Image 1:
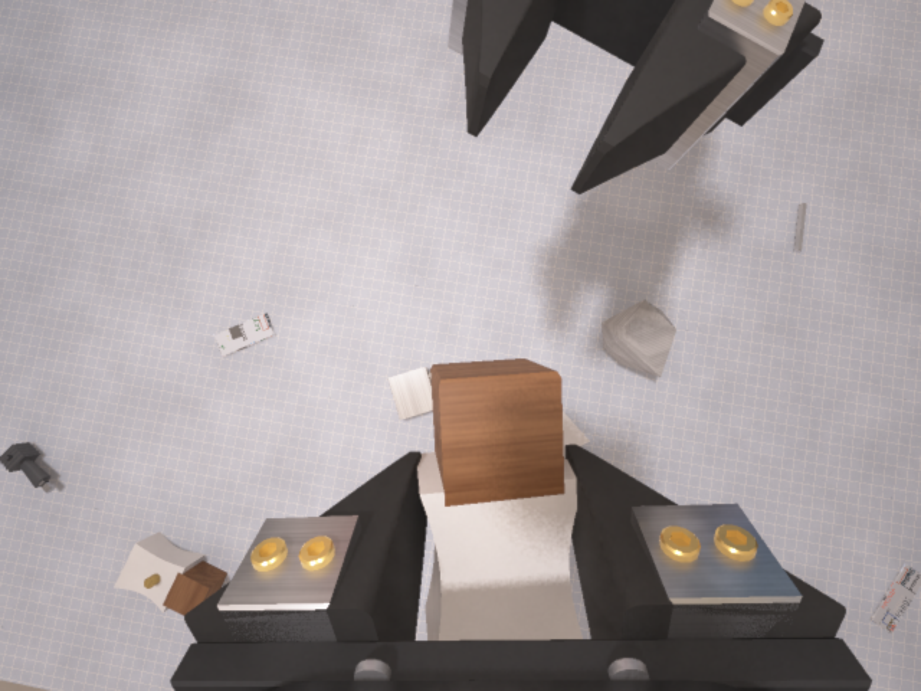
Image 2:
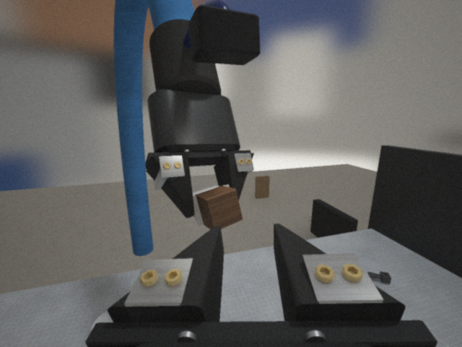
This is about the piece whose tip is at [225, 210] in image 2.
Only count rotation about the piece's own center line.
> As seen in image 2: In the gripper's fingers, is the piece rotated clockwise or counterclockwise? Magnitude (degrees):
counterclockwise, 12 deg
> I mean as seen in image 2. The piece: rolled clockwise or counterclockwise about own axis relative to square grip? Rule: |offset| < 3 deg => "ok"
counterclockwise
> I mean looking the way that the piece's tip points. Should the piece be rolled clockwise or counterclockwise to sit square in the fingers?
counterclockwise
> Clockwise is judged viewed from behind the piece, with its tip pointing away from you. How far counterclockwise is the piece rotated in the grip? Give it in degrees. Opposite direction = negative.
-12
